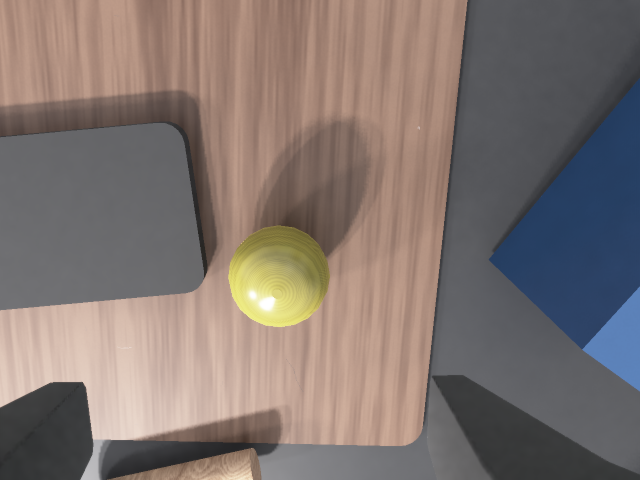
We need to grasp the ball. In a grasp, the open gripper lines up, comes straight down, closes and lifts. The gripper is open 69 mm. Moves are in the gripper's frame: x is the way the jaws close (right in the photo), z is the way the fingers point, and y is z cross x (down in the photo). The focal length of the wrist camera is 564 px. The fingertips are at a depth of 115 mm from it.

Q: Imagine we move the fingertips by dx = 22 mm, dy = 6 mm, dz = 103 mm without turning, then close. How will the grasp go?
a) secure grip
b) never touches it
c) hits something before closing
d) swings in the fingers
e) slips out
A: c
